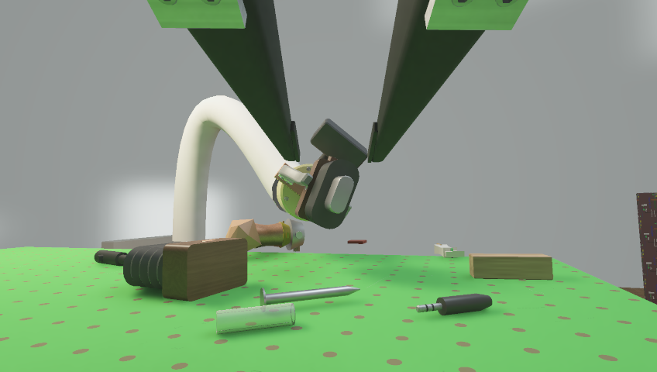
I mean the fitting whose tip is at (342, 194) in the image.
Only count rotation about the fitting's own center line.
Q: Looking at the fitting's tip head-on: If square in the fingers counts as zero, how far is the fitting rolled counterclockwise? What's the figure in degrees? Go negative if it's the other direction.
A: 14.9

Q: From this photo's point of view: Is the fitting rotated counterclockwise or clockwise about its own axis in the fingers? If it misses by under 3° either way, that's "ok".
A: counterclockwise

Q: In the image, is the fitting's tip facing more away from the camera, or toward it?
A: toward
